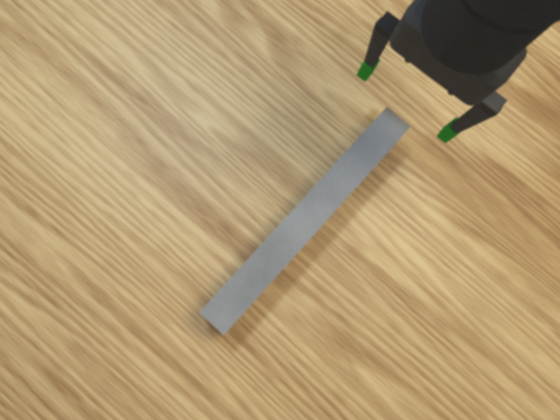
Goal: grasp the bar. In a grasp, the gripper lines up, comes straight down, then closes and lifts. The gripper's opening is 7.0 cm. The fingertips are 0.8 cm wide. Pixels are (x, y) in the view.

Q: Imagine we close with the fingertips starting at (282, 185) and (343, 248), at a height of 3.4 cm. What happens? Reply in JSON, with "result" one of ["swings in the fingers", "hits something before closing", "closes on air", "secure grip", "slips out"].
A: {"result": "closes on air"}
